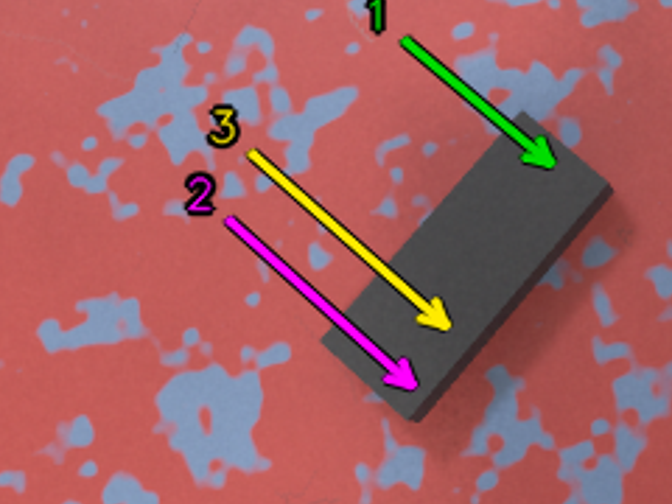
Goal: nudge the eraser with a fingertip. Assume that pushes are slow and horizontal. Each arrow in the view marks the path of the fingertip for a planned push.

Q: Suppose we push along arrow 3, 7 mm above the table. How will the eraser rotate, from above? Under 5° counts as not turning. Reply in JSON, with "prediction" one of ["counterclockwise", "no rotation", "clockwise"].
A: {"prediction": "counterclockwise"}
